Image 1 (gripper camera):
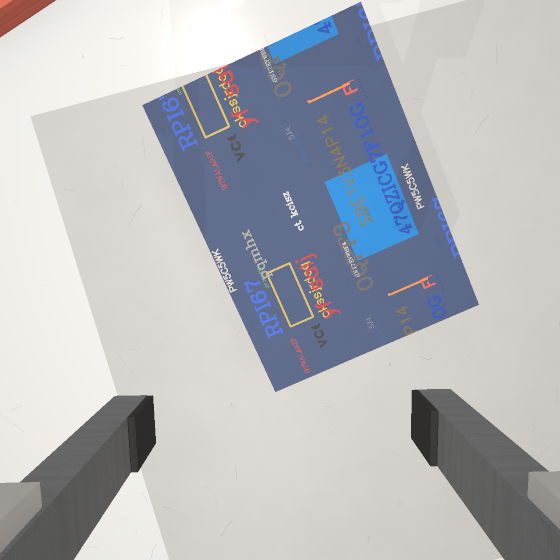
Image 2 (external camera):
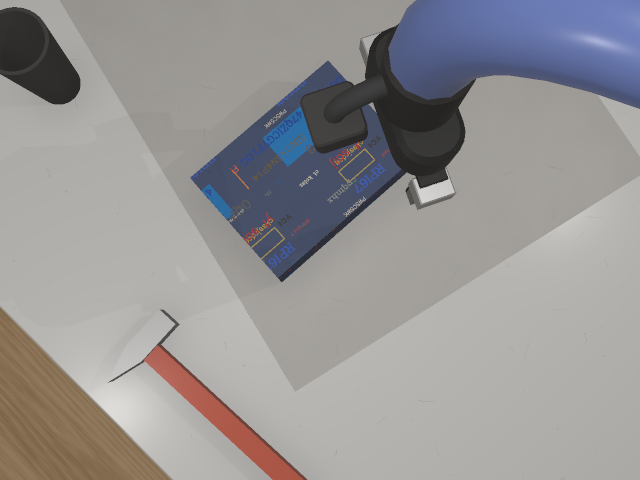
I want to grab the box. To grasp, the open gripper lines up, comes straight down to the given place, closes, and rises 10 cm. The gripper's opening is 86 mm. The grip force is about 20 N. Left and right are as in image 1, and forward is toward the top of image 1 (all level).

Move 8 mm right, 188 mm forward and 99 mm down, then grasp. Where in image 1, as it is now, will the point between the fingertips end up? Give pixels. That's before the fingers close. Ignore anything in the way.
(295, 17)

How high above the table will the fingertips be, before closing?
49 mm

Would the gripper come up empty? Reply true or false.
true
